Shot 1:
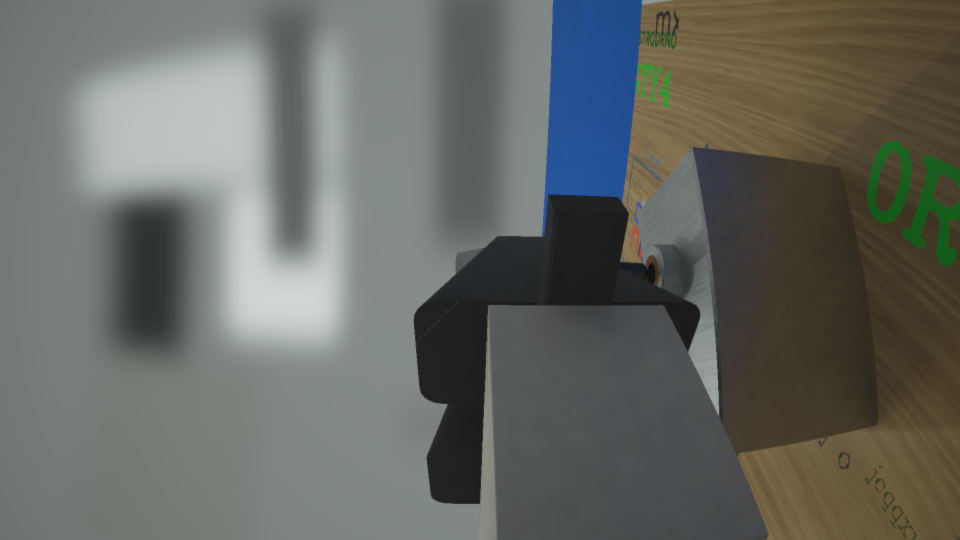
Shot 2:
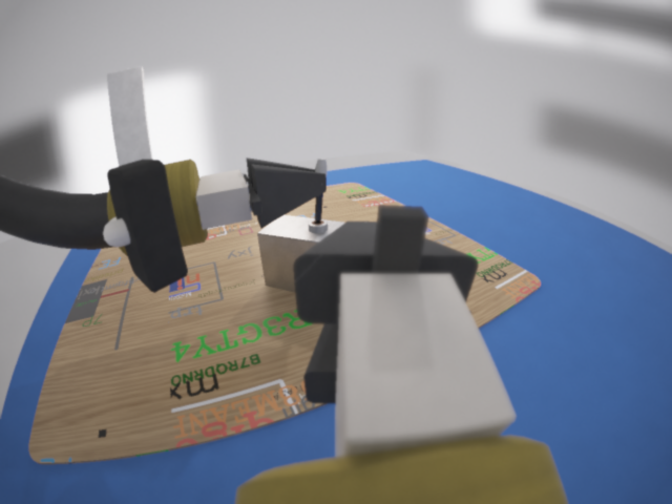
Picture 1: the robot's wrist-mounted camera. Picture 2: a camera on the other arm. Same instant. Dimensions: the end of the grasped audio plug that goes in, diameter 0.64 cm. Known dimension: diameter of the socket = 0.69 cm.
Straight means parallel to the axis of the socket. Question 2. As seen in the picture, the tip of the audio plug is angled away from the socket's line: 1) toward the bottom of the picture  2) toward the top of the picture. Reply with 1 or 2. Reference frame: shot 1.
1
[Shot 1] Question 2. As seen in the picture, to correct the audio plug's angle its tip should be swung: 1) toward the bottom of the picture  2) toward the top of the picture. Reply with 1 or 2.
2
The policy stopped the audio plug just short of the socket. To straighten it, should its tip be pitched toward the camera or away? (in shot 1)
Its tip should be pitched away from the camera.
